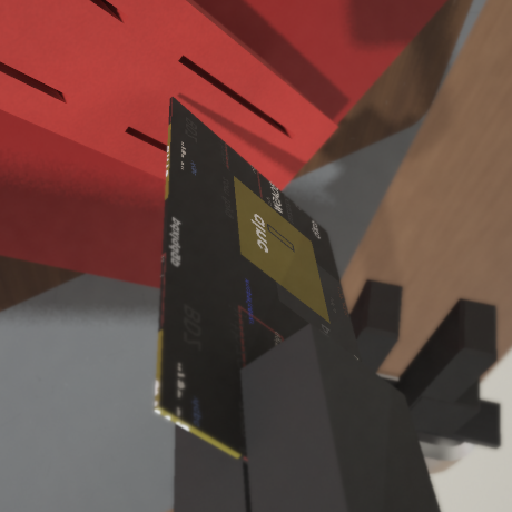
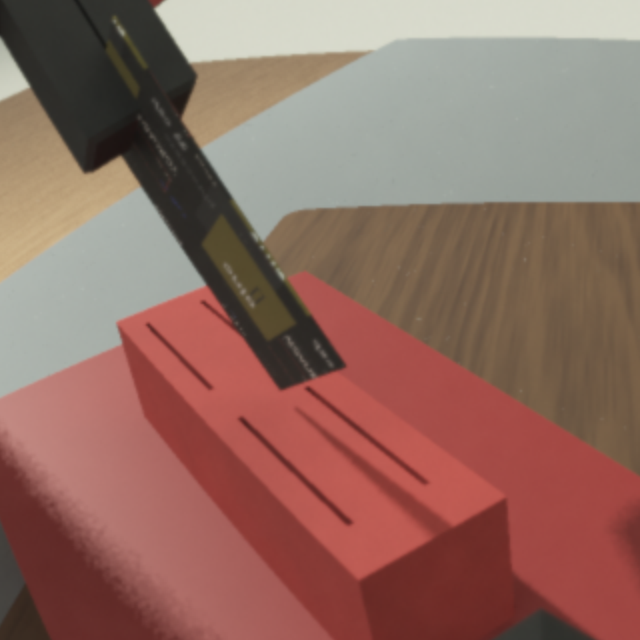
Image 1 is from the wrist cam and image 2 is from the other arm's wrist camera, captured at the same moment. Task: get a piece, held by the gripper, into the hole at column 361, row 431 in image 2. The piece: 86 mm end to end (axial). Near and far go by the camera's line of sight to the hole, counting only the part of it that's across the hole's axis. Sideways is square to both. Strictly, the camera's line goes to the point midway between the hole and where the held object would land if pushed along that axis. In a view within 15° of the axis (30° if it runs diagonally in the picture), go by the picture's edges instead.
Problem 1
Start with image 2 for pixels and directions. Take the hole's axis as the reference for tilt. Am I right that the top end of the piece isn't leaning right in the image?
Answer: Yes
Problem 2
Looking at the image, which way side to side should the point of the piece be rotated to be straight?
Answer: Left
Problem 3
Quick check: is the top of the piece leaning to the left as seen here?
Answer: Yes.
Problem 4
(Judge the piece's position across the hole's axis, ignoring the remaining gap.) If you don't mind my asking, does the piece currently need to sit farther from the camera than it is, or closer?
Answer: farther
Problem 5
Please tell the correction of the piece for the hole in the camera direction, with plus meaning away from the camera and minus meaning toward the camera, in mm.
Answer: +1.5 mm
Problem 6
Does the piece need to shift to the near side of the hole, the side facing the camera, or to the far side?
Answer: far
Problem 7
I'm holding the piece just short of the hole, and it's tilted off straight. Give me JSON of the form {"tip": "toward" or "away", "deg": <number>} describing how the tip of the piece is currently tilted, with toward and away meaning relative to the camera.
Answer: {"tip": "toward", "deg": 25}
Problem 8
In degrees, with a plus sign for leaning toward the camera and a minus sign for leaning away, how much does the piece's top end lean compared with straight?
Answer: -25°
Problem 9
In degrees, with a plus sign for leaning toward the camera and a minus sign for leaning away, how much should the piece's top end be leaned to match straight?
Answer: +25°
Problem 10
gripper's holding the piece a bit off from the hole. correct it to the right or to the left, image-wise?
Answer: to the right
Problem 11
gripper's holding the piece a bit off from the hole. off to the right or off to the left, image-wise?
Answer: to the left
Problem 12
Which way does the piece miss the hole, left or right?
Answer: left
